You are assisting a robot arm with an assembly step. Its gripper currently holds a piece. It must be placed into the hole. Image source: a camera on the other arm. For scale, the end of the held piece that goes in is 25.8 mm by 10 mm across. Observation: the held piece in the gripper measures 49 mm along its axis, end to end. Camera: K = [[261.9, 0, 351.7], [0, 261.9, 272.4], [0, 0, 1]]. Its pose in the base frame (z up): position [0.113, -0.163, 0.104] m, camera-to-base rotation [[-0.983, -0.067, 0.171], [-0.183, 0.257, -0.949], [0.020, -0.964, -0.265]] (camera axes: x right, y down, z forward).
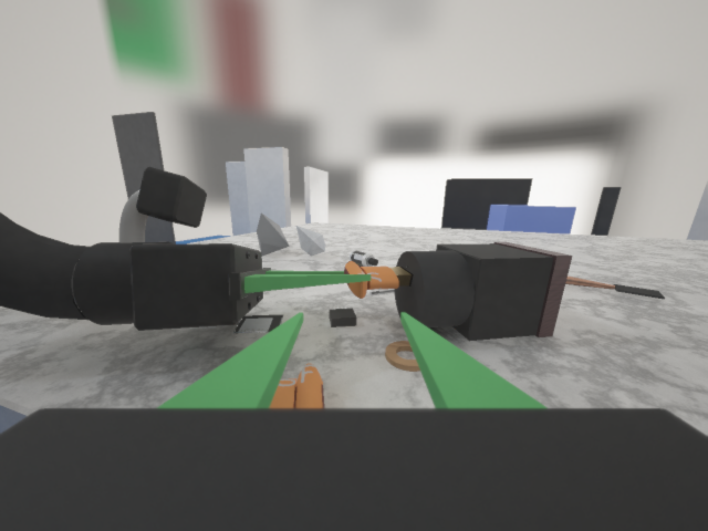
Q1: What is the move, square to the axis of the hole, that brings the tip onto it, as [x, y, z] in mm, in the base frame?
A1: [0.1, -0.2, -0.4]
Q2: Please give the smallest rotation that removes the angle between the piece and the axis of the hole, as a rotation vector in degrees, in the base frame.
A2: [0, 0, 0]
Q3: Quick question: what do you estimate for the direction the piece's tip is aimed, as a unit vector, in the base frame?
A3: [-0.93, -0.36, 0.00]
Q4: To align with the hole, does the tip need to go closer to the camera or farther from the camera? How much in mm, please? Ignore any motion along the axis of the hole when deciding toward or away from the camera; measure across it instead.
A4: Hard to tell from this view: probably between 5 mm closer and 6 mm farther. I'd look again from closer, or from another side.
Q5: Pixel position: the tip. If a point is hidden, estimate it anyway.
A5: [405, 276]
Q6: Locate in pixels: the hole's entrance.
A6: [406, 276]
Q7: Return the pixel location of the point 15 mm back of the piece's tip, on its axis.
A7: [387, 276]
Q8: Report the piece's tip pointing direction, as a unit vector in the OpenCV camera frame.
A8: [0.98, -0.03, 0.18]
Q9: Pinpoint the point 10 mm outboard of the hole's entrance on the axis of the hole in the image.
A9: [394, 277]
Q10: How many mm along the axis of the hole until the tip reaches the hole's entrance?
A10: 1 mm
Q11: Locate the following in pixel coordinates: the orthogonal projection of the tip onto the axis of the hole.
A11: [405, 276]
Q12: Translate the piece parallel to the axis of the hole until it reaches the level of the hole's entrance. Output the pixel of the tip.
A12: [406, 276]
